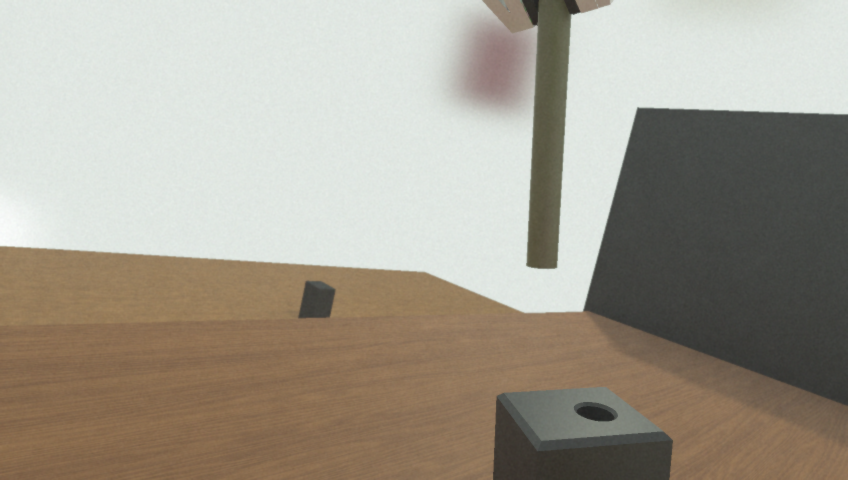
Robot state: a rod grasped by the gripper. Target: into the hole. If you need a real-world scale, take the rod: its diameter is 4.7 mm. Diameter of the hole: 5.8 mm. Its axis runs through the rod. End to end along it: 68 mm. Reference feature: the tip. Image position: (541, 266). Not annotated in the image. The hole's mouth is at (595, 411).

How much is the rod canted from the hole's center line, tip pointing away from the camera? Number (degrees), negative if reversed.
0

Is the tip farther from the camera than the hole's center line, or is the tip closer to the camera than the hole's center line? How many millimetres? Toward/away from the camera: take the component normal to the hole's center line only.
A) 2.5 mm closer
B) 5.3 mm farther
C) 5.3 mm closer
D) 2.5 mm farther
C

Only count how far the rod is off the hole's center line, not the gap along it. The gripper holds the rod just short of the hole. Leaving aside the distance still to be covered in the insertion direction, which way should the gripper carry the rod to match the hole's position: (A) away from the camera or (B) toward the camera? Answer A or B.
A

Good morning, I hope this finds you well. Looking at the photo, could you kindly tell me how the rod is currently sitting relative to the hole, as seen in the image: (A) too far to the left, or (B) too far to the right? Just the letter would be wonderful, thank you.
A

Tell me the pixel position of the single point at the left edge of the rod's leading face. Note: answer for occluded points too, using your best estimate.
(526, 265)

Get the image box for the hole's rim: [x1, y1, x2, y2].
[577, 403, 614, 420]

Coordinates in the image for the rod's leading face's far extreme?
(542, 264)

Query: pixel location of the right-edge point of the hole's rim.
(614, 414)

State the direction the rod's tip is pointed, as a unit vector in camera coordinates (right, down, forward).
[-0.02, 0.99, 0.12]

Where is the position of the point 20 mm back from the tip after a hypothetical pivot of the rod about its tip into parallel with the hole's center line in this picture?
(548, 132)

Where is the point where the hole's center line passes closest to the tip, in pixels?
(605, 265)

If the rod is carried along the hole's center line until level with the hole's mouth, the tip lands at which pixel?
(533, 416)
